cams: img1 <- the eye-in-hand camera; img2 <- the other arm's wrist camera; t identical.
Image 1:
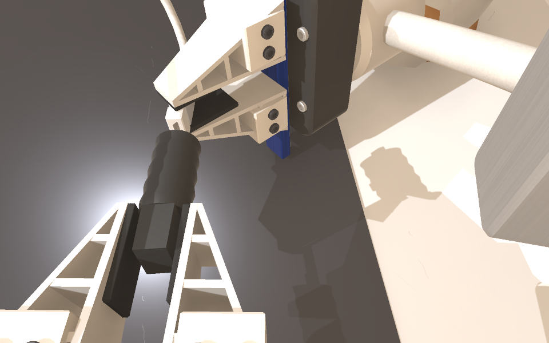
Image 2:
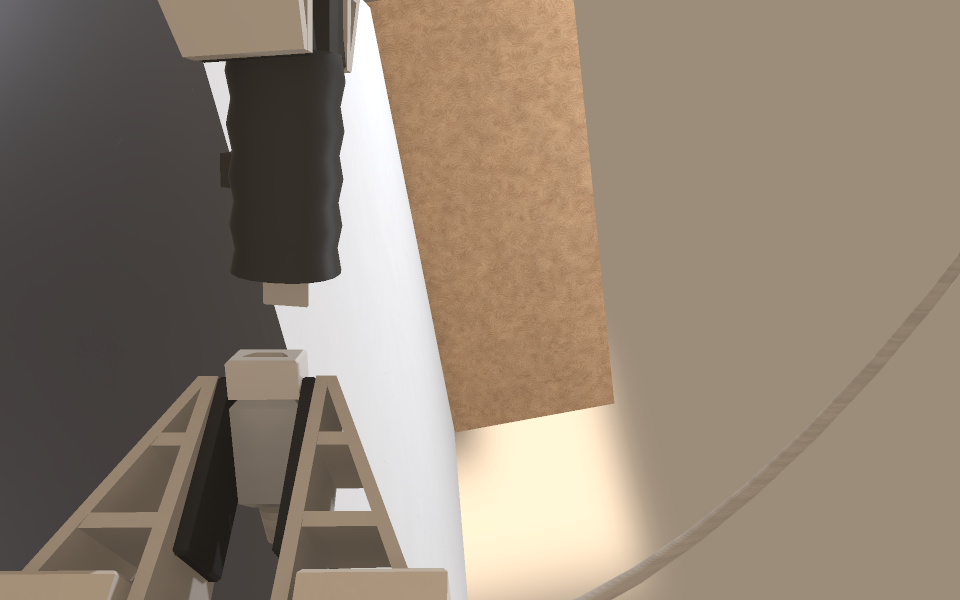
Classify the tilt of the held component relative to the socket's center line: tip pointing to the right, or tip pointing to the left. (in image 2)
Left
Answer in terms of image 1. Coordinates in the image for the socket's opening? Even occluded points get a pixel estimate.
(177, 129)
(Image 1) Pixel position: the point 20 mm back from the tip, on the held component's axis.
(171, 182)
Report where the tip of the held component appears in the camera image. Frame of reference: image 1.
(180, 137)
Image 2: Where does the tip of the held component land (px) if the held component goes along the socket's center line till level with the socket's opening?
(291, 363)
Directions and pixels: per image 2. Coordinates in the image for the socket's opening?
(266, 354)
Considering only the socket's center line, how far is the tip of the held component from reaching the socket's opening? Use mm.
8.5 mm
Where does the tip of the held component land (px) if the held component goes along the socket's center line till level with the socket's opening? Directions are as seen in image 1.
(184, 119)
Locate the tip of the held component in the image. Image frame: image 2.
(287, 304)
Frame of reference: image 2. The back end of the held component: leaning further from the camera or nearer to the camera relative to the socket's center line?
Nearer
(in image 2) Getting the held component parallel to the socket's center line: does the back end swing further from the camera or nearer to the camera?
Further
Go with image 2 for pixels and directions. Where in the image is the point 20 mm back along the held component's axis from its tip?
(287, 155)
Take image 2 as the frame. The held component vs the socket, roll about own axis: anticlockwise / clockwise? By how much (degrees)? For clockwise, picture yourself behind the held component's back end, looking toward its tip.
0 degrees
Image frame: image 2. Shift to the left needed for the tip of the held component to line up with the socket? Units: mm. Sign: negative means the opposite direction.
+3.3
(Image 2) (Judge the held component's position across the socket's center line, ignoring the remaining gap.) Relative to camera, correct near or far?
Far
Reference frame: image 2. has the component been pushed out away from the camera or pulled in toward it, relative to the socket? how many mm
pulled in toward the camera, 4.8 mm
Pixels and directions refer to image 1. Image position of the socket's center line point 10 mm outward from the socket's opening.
(172, 150)
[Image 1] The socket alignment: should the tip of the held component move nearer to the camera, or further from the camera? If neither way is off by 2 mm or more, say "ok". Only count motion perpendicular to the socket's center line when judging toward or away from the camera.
Further
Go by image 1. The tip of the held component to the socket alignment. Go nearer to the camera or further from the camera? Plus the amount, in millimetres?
Further, 5.6 mm
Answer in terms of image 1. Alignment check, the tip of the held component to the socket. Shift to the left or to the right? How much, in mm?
Left, 1.7 mm
